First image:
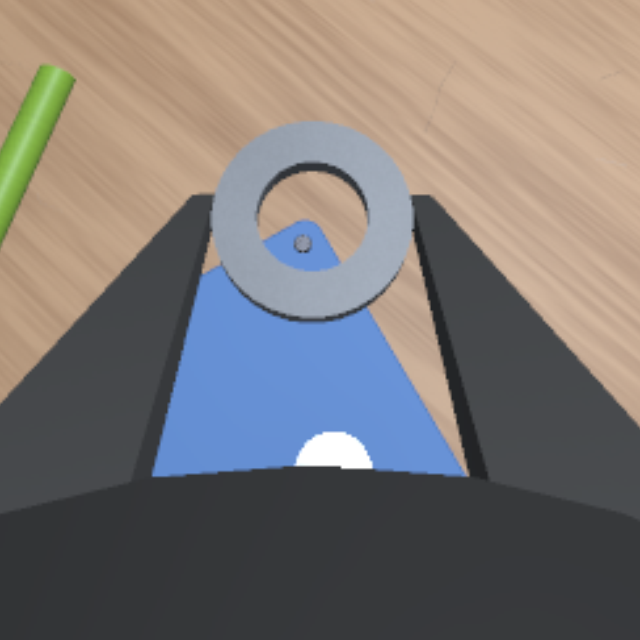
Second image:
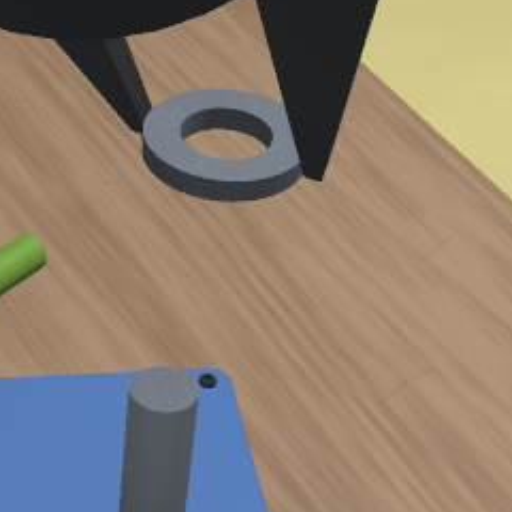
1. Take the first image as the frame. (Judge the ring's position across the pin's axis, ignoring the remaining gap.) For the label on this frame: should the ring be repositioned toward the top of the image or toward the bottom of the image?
Bottom
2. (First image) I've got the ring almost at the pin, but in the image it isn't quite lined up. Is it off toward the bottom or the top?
top
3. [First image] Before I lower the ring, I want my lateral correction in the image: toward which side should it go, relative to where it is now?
The right.
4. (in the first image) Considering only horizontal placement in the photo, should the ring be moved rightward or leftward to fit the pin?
It should be moved rightward.
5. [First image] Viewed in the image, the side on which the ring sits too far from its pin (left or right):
Left
